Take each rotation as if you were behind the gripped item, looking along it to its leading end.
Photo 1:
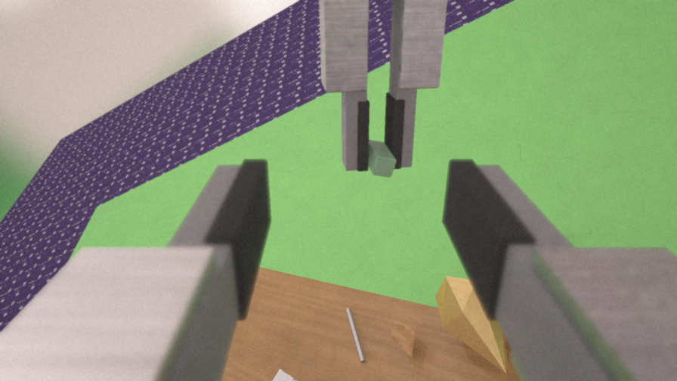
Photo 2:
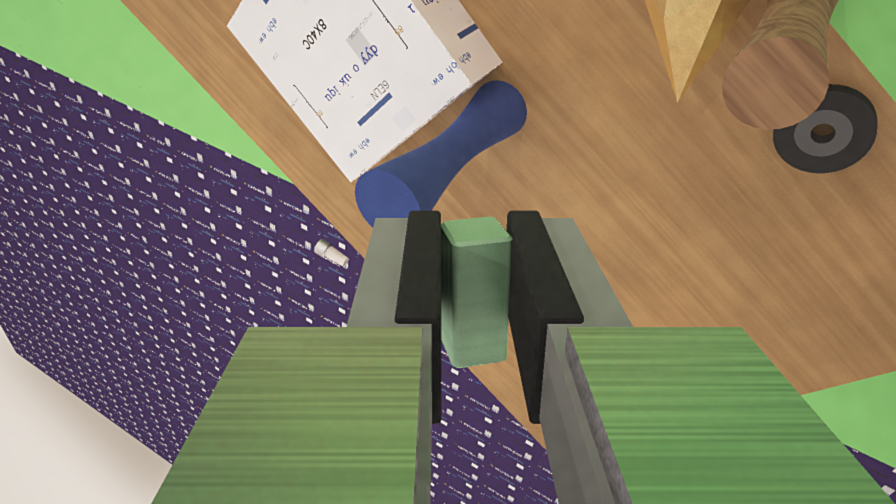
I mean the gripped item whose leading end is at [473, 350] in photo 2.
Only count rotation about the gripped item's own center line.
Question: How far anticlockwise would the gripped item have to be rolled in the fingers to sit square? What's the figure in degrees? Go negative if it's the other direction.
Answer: -13
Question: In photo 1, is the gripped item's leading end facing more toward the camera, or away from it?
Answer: Toward
